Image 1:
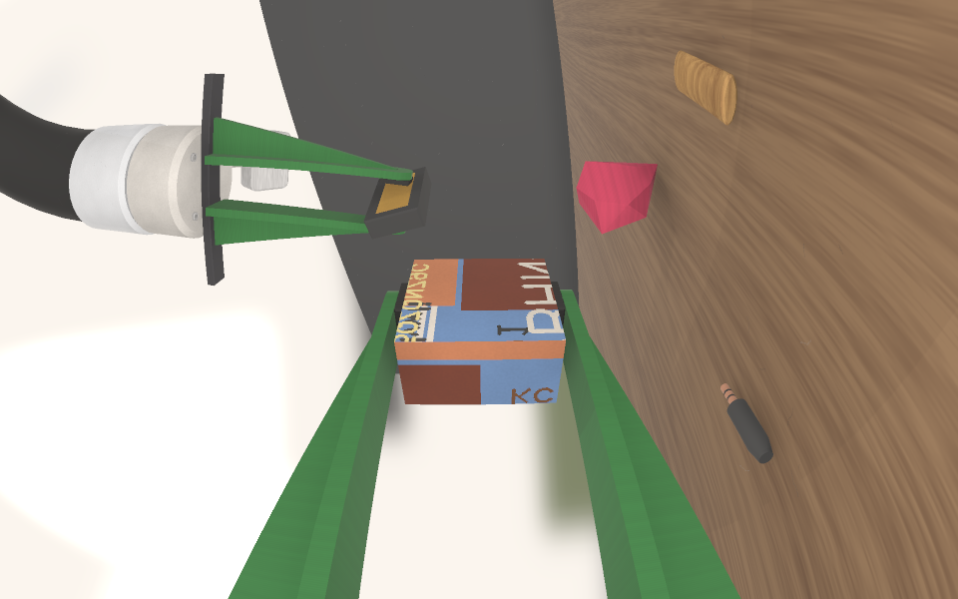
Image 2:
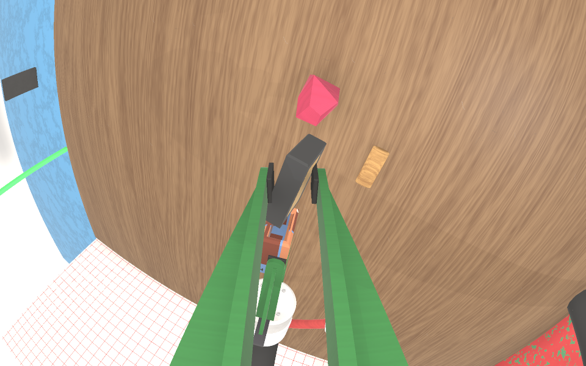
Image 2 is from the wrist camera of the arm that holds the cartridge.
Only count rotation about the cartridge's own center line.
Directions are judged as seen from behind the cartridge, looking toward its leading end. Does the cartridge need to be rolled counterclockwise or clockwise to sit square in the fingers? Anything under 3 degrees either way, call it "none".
Counterclockwise

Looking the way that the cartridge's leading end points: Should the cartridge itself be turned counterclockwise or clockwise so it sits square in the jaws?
Counterclockwise
